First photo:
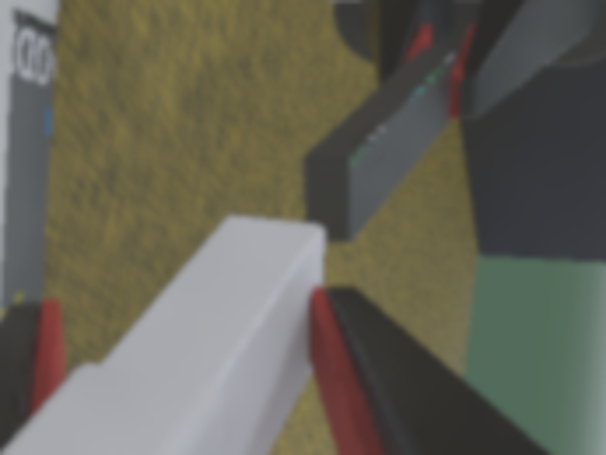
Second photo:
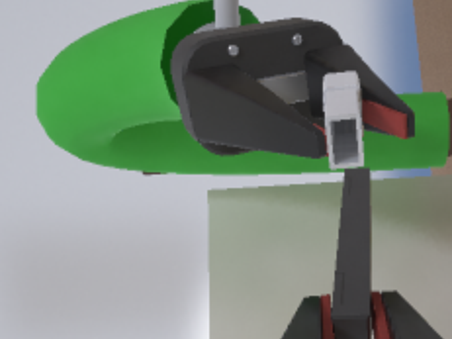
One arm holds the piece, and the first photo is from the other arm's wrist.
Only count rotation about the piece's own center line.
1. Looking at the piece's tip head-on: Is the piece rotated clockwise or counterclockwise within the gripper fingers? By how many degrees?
0°
